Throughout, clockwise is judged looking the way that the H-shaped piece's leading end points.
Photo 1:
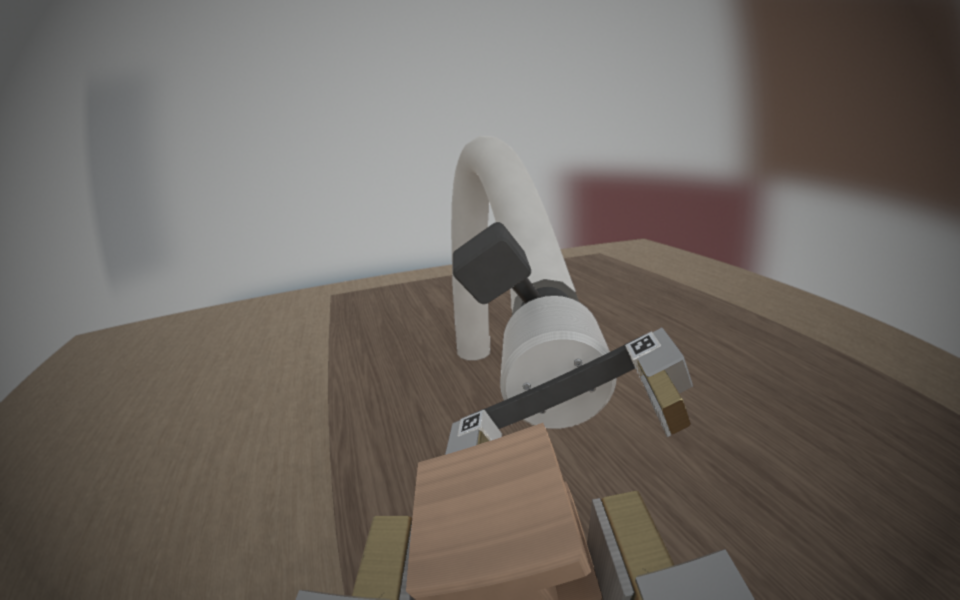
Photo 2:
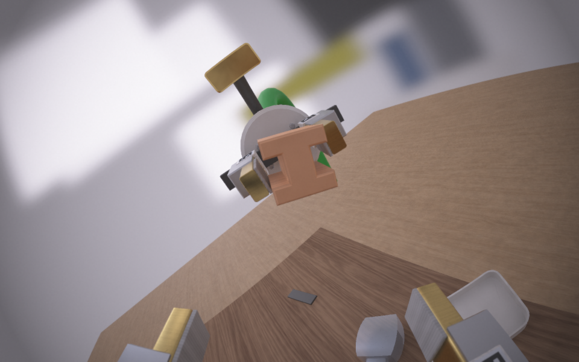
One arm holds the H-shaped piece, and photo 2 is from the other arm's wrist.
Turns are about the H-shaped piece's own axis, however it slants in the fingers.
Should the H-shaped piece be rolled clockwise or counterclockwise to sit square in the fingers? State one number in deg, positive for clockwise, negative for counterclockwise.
16
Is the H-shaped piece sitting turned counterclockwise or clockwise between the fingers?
Counterclockwise
